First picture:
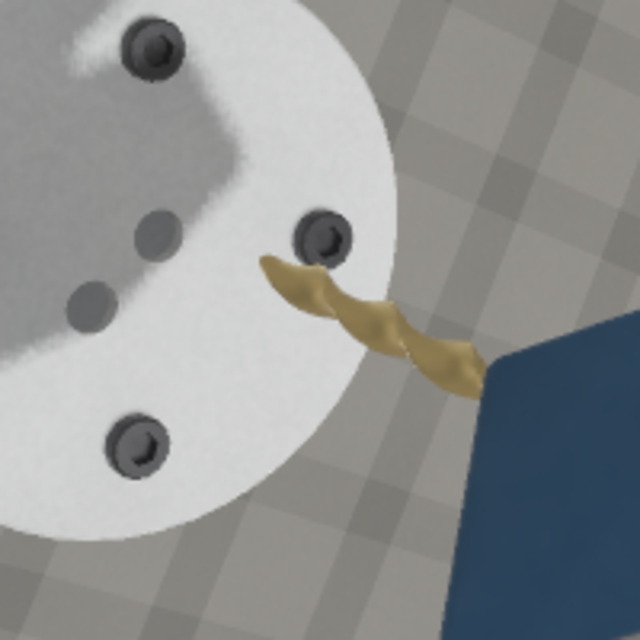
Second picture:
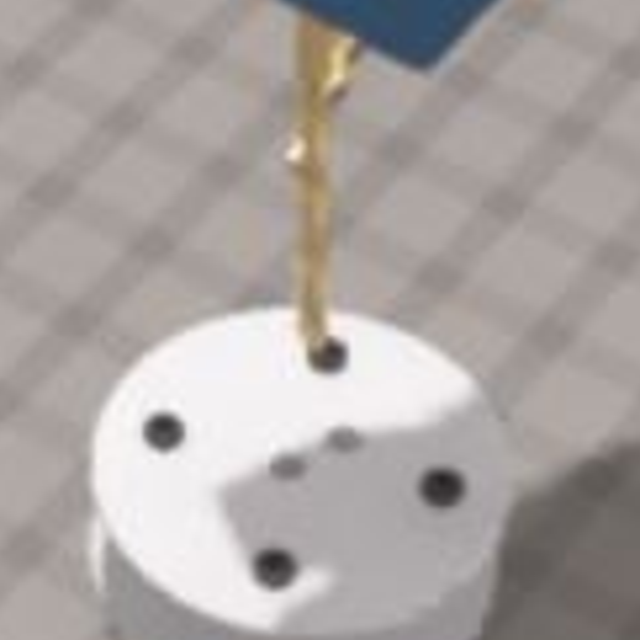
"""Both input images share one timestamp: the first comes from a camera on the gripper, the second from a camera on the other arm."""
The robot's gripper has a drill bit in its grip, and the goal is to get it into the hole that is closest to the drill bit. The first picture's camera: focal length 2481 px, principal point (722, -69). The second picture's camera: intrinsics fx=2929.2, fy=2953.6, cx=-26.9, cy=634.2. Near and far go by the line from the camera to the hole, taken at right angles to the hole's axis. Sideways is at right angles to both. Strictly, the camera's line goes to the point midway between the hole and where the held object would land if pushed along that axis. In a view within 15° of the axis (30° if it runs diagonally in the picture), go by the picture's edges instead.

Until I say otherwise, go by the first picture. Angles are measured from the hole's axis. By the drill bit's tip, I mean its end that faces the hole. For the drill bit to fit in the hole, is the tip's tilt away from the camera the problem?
No

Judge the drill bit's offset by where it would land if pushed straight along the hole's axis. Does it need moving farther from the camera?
Yes.

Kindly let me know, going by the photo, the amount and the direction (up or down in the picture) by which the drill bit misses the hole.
Up, 1 mm

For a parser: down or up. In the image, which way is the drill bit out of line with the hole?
up

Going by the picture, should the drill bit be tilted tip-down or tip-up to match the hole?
tip-down

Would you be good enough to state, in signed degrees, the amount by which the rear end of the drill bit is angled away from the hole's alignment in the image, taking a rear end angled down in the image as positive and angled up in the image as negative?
+4°
